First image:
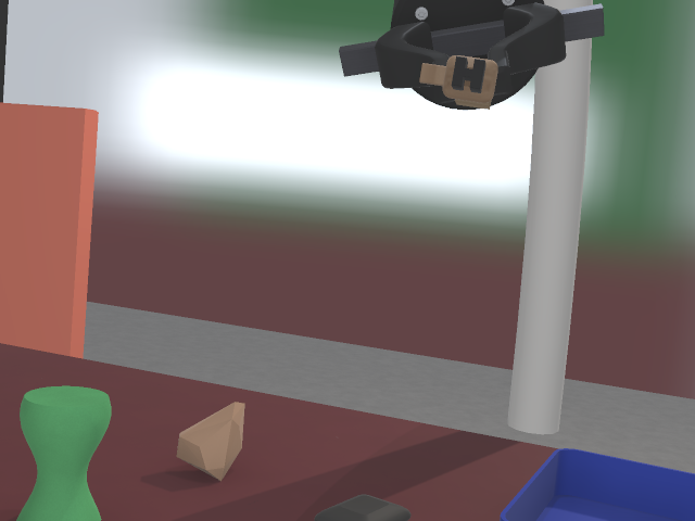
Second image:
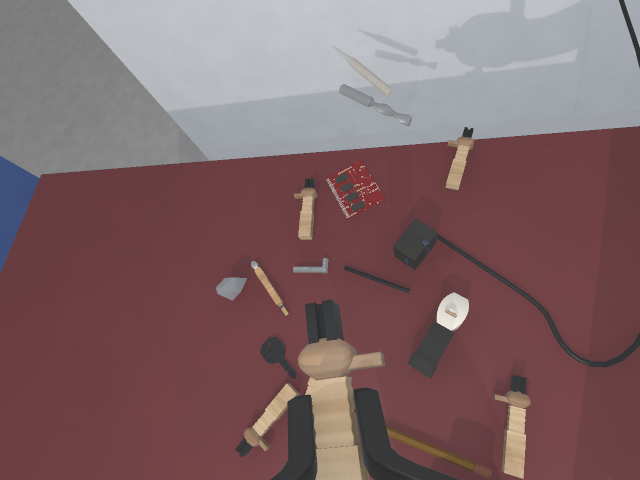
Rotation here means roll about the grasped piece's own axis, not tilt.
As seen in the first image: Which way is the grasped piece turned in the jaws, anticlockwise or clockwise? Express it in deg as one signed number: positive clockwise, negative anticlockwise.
17
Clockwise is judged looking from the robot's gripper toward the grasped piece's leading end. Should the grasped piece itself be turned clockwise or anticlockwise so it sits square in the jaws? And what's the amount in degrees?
Clockwise, 17 degrees
